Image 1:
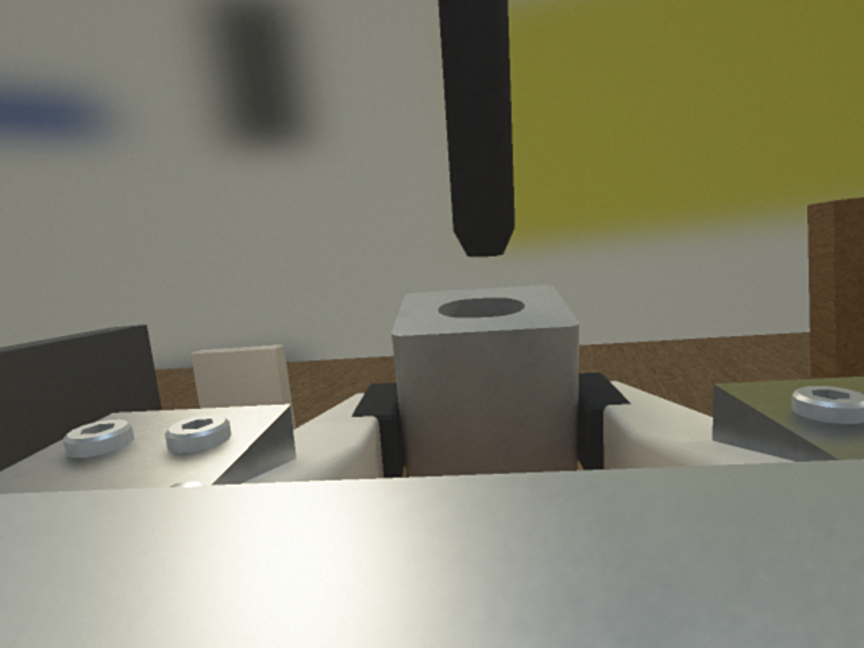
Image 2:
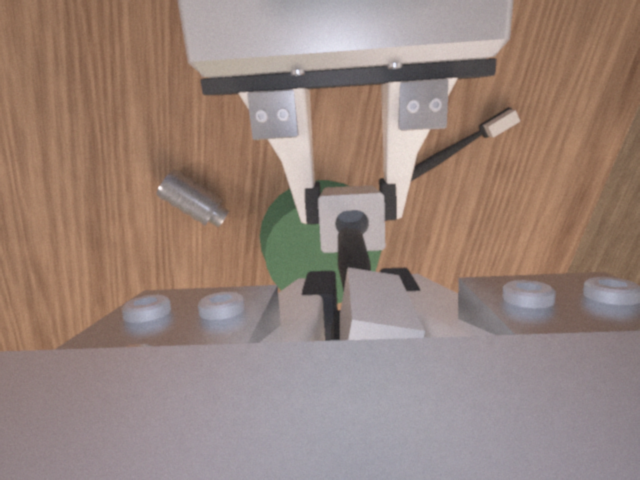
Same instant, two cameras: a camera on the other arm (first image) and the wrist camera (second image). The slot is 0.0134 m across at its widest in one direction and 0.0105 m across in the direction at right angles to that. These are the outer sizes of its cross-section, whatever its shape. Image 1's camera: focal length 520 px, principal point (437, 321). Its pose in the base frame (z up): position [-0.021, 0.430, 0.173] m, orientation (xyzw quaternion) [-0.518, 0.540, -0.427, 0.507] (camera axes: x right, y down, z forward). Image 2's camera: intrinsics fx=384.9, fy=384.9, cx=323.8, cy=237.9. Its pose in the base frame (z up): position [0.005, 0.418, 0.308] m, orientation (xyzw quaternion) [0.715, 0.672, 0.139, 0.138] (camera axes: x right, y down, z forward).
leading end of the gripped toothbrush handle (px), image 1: (485, 254)
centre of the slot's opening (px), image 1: (481, 307)
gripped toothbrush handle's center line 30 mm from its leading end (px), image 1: (474, 40)
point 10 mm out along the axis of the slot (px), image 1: (478, 242)
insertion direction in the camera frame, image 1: [0.07, 0.95, 0.31]
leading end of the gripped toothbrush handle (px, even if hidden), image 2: (350, 234)
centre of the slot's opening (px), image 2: (352, 223)
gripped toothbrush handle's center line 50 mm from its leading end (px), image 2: (355, 278)
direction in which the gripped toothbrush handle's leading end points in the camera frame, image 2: [0.04, -0.23, 0.97]
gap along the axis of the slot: 8 mm
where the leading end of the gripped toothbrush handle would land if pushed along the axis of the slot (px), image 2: (349, 230)
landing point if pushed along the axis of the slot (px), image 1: (487, 301)
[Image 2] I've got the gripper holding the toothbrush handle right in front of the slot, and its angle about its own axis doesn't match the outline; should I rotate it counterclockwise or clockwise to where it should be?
Rotate it 12° counterclockwise.
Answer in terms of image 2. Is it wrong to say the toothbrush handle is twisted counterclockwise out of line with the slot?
Yes
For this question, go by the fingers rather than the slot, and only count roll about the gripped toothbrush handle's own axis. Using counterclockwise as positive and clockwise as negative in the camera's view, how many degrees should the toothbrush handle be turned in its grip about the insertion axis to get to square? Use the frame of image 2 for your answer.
+12°
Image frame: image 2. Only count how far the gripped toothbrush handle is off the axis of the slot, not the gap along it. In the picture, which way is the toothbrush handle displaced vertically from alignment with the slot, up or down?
Down
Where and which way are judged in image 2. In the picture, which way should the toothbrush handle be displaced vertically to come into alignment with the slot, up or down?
Up
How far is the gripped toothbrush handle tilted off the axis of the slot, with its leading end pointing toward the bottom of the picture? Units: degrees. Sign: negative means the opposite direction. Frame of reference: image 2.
-1
